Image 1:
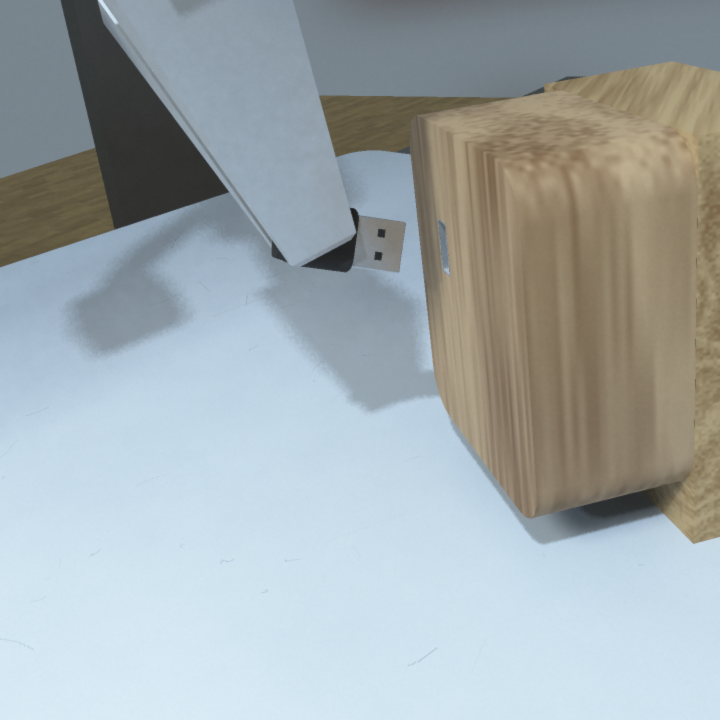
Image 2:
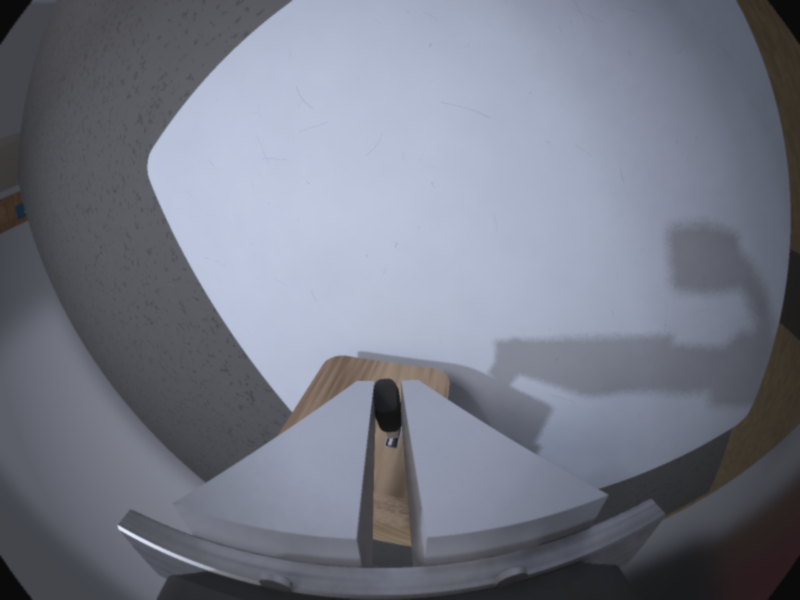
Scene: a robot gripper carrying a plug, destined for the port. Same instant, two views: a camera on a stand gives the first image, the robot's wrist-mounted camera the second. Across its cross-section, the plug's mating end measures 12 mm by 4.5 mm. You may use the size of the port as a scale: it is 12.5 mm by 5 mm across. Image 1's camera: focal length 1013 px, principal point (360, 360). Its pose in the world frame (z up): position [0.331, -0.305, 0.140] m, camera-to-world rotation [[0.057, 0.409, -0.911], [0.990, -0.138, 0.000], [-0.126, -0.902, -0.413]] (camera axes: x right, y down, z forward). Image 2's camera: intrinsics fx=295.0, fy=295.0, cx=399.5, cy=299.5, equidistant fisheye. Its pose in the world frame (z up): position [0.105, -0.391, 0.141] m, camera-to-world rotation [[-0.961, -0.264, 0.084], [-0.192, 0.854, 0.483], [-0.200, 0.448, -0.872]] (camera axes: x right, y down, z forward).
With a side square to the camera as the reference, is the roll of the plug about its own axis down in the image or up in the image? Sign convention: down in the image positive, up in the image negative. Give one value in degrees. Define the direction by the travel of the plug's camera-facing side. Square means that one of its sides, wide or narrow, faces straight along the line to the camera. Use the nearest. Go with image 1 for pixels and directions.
-1
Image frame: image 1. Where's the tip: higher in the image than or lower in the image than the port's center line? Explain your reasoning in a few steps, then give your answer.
Tip at (399, 247), port at (444, 247)
Gap along the axis ≈ 10.8 mm
Pushed straight in, it lands at (443, 238)
Its miss has a component of 8.7 px up in the image
Scale that way ≈ 4.24 px/mm
Offset = 8.7 / 4.24 = 2.1 mm
So: Higher
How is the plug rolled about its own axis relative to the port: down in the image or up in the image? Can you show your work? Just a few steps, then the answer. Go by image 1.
Across its tip, its midline runs from (396, 272) to (403, 222)
Matched to the port, that would run from (394, 271) to (405, 222)
So it's rolled about 14° up in the image
So: Up
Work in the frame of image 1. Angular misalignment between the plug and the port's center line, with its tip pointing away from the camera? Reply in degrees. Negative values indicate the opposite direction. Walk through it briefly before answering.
If it were straight, the plug would be seen about 77° from end-on
It's seen about 71° from end-on
Its tail end leans 77 - 71 = 6° towards the camera, so its tip points away from the camera
So: 6
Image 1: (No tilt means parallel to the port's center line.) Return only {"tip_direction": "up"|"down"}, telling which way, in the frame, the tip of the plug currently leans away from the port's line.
{"tip_direction": "down"}
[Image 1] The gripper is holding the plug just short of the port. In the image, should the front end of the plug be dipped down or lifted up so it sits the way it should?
up
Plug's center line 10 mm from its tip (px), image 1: (359, 241)
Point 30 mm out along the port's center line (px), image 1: (321, 272)
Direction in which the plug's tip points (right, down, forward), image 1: [0.95, 0.10, 0.30]
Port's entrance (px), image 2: (393, 435)
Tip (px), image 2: (392, 424)
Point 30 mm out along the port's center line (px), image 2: (393, 388)
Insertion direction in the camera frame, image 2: [-0.01, 0.89, 0.46]
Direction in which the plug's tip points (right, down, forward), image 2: [0.06, 0.69, 0.72]
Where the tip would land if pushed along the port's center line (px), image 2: (392, 439)
